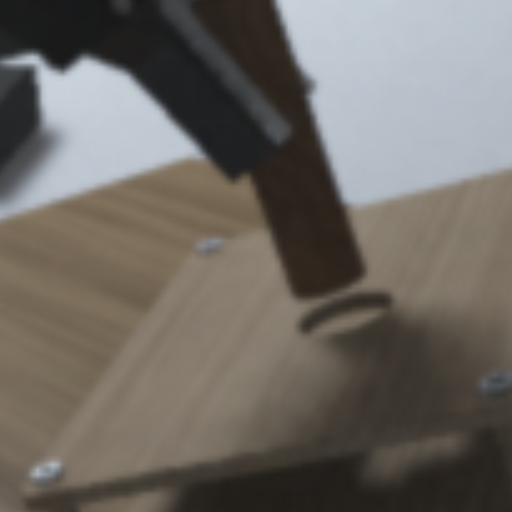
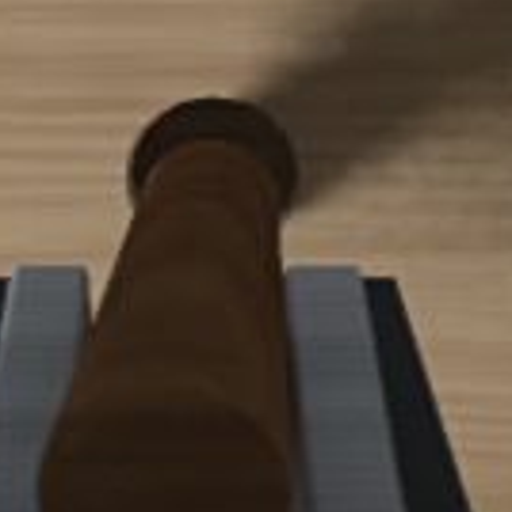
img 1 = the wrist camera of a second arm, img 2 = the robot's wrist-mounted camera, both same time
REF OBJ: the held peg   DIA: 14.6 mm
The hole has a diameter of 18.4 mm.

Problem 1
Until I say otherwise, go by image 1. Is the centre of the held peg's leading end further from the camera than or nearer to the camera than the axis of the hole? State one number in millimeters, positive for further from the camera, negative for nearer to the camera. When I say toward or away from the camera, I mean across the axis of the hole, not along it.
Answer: 0
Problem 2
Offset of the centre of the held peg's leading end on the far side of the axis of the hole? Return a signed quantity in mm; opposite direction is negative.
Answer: 0
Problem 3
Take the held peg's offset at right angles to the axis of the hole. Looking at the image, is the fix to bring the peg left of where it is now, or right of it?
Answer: The fix is to bring it right.
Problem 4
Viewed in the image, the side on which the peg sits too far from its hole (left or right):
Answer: Left
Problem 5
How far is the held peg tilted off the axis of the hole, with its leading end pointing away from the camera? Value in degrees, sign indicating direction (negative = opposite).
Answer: 0
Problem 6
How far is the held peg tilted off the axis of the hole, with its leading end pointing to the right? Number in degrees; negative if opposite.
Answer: 0
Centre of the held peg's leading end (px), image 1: (328, 282)
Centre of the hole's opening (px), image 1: (345, 312)
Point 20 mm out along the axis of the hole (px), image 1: (312, 215)
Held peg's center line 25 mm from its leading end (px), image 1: (286, 160)
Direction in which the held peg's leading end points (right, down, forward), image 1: [0.36, 0.86, 0.37]
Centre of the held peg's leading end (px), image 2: (210, 206)
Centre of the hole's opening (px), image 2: (212, 179)
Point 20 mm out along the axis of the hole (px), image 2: (201, 236)
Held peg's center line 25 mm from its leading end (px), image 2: (196, 292)
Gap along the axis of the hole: 6 mm
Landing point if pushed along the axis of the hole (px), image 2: (213, 189)
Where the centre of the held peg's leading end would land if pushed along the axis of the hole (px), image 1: (339, 313)
